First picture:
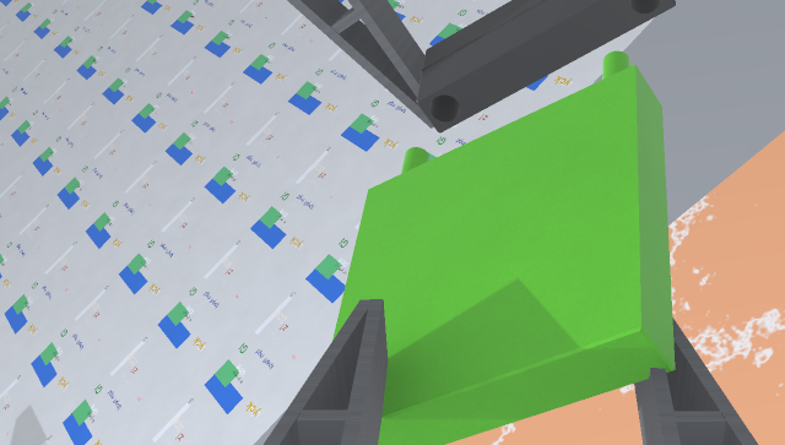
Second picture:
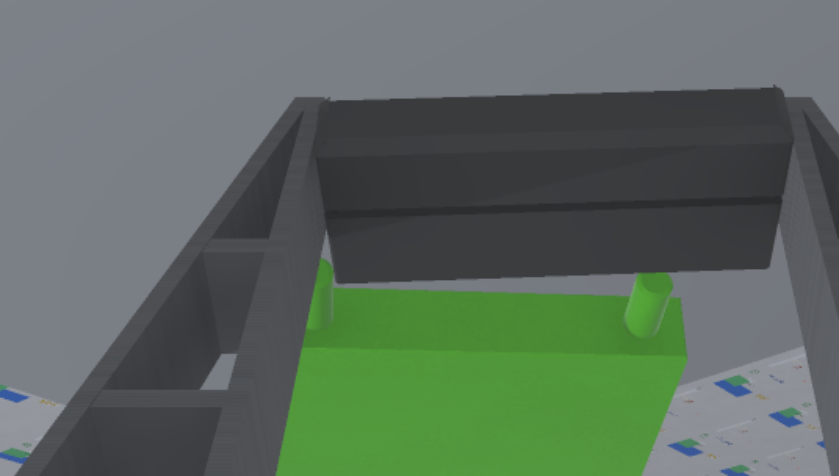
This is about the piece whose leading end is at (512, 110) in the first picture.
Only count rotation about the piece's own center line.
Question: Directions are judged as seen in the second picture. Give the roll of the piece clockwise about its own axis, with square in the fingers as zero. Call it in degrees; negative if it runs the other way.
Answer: 32
